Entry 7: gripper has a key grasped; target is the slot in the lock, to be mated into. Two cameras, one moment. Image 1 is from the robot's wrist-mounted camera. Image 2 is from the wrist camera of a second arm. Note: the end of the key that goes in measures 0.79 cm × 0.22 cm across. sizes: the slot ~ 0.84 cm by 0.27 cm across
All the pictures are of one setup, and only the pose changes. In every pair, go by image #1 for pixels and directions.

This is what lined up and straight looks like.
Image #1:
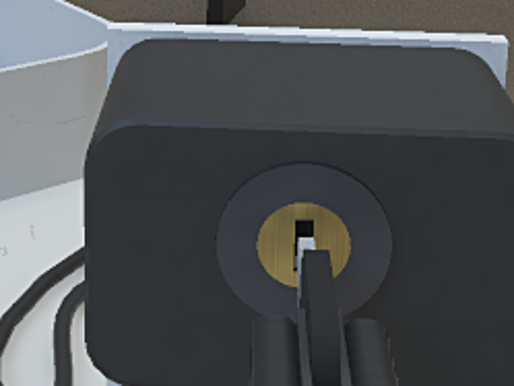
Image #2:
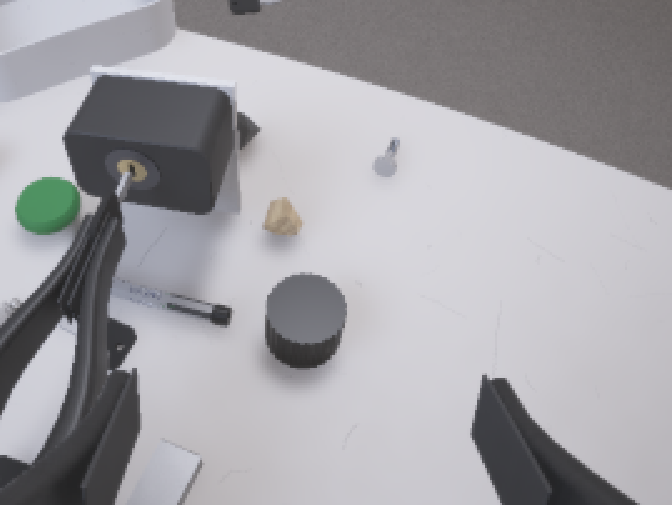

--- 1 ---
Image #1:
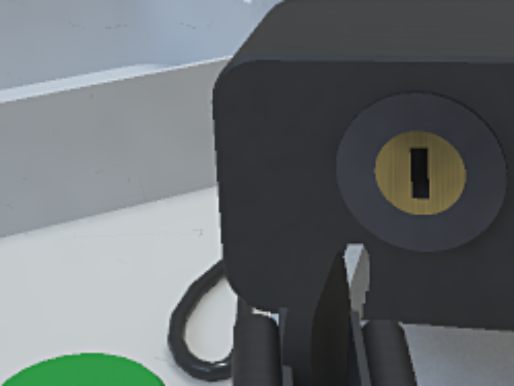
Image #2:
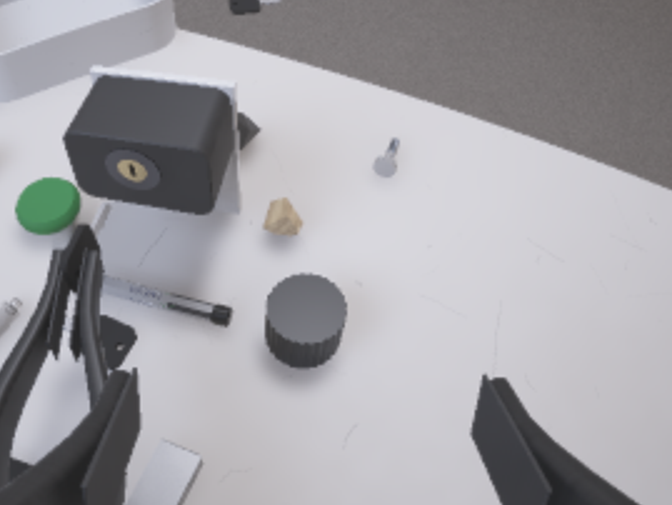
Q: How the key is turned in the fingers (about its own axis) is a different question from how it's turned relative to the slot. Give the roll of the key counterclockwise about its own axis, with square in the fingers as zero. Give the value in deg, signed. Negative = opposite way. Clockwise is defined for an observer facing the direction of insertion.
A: 9
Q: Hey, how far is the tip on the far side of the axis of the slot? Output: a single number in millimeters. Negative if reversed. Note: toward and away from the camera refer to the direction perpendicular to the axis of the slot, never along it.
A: 9.4
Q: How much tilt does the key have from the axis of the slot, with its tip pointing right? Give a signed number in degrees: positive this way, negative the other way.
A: 2
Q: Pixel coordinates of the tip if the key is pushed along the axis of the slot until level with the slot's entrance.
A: (372, 218)

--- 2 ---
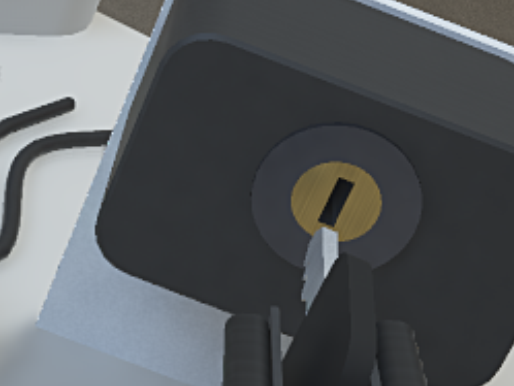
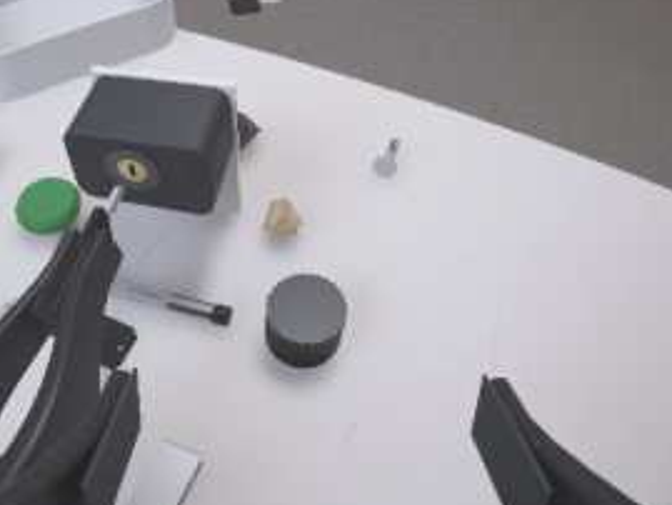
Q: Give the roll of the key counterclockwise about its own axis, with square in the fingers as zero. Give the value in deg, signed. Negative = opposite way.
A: -21
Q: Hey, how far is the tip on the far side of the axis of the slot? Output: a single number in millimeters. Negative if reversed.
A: 0.8
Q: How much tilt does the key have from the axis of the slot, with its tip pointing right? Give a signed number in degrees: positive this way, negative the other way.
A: 2
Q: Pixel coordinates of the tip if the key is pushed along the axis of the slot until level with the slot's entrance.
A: (317, 207)

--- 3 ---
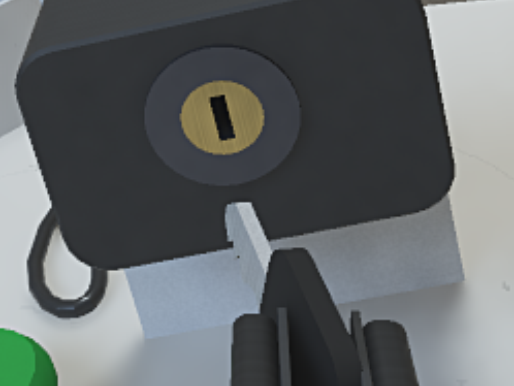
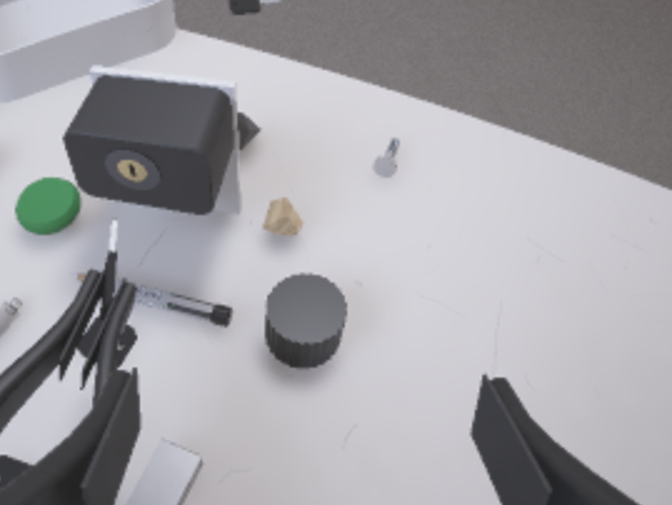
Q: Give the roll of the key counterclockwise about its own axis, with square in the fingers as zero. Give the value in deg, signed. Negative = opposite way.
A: -7
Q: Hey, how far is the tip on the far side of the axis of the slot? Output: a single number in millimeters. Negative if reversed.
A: 0.1
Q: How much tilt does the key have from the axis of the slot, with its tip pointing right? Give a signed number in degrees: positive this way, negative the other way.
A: -15
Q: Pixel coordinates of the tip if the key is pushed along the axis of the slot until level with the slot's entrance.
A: (230, 118)
